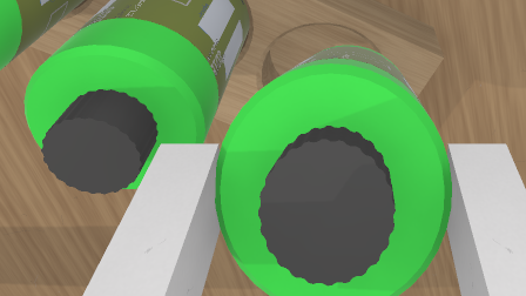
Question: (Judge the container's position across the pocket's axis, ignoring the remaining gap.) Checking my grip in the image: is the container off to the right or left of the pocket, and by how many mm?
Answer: Right, 11 mm
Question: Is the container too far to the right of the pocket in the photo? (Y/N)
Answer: Y
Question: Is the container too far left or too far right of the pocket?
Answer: right
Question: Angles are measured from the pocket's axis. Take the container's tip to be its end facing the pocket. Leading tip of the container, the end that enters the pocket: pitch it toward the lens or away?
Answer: Toward the lens
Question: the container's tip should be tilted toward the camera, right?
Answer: yes
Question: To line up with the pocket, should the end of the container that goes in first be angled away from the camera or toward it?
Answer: toward
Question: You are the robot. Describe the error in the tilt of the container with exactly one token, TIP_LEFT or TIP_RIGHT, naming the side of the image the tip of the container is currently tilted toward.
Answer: TIP_RIGHT
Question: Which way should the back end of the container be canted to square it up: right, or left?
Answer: It should be canted right.
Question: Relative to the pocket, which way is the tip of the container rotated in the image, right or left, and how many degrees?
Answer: Right, 4 degrees
